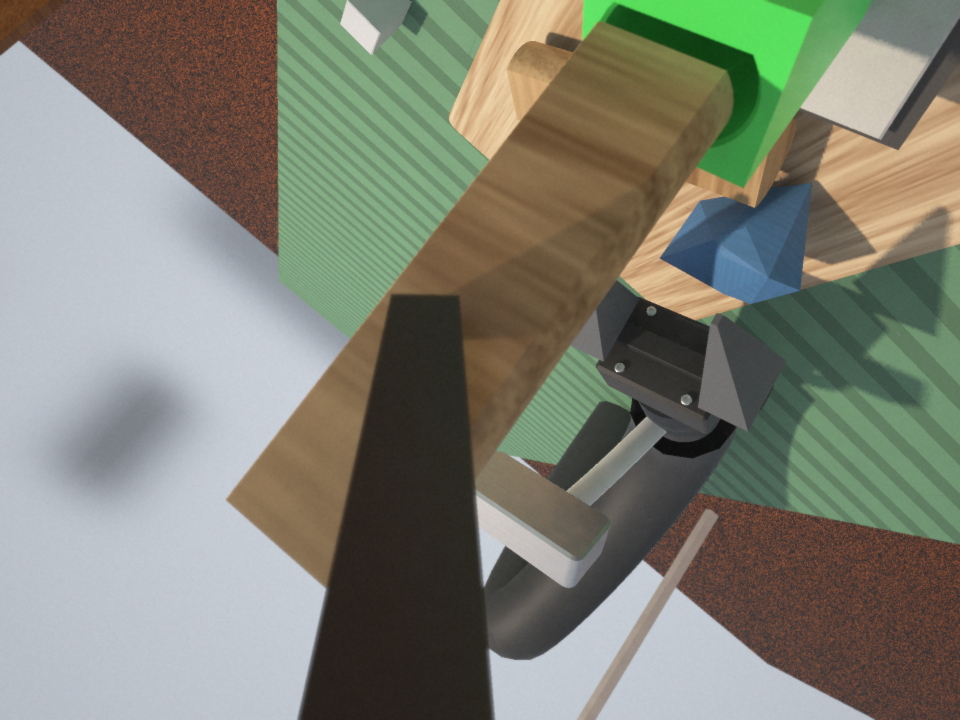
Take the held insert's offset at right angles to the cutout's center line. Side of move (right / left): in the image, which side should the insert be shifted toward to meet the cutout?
Right
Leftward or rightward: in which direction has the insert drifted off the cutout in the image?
Leftward
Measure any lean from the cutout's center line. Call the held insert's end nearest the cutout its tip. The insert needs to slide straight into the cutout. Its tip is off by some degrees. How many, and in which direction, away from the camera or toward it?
5 degrees, toward the camera.
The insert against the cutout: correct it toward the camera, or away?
toward the camera
